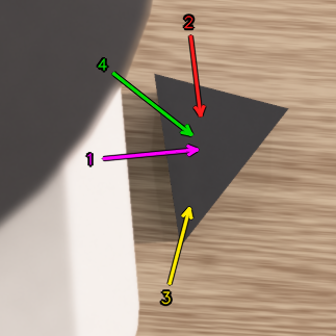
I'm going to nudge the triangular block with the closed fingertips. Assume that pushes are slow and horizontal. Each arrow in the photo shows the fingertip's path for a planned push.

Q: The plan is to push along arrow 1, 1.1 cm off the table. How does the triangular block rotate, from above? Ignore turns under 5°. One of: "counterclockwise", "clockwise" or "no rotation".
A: no rotation
